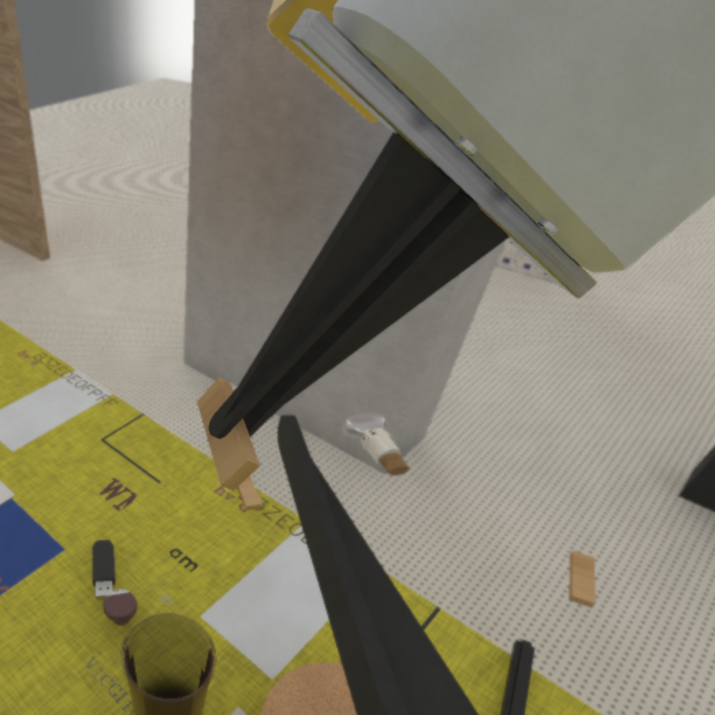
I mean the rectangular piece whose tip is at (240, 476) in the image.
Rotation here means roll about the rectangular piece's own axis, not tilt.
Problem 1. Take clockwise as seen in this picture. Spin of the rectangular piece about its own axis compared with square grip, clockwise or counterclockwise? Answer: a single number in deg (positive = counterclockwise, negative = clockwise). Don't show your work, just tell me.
0
